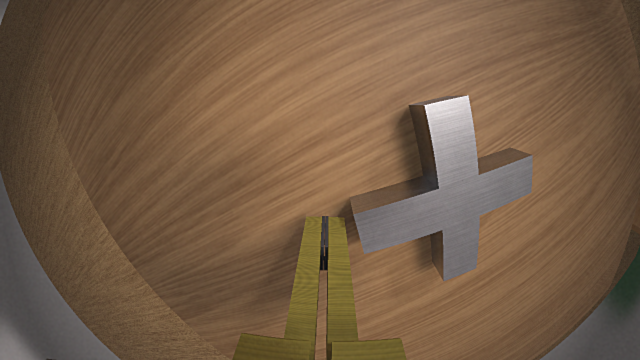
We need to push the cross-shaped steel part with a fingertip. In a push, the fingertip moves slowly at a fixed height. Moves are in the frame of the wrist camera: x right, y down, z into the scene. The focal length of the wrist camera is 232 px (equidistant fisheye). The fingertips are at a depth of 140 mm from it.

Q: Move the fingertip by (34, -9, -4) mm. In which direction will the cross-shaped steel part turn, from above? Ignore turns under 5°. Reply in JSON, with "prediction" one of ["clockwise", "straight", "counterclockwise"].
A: {"prediction": "straight"}
